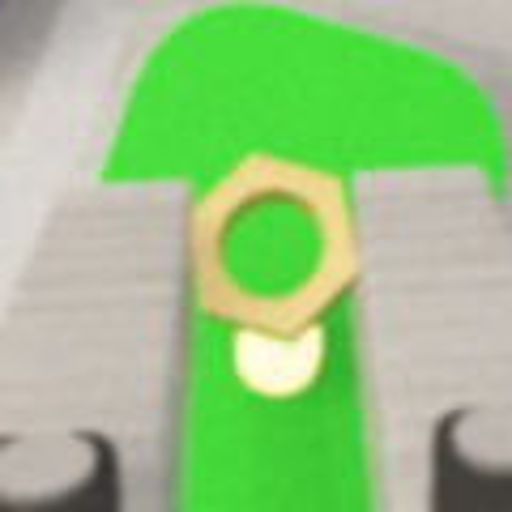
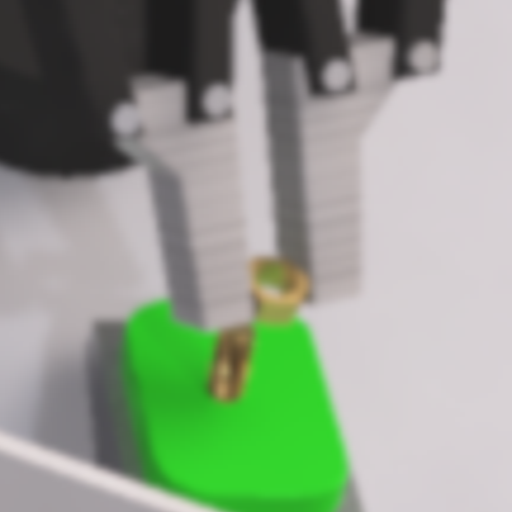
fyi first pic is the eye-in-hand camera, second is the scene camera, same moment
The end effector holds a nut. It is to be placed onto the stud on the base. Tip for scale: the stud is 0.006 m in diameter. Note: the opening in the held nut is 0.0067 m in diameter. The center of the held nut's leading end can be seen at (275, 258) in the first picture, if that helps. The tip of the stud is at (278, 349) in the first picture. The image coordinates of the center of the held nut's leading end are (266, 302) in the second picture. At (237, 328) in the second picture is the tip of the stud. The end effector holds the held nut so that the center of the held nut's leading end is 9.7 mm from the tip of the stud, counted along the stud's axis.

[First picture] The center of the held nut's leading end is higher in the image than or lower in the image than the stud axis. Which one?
Higher
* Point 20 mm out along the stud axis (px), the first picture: (279, 359)
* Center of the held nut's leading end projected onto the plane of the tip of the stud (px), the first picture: (275, 261)
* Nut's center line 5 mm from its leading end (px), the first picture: (271, 244)
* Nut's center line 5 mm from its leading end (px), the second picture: (275, 280)
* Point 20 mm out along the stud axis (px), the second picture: (259, 227)
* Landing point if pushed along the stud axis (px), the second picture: (256, 350)
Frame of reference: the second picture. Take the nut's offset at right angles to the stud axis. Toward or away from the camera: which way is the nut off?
Toward the camera
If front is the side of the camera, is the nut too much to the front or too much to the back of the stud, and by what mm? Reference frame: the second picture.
Too much to the front, 5 mm.
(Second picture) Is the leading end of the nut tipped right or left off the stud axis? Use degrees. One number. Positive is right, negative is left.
-7
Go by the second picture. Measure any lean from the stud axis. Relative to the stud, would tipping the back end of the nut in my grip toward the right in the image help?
No
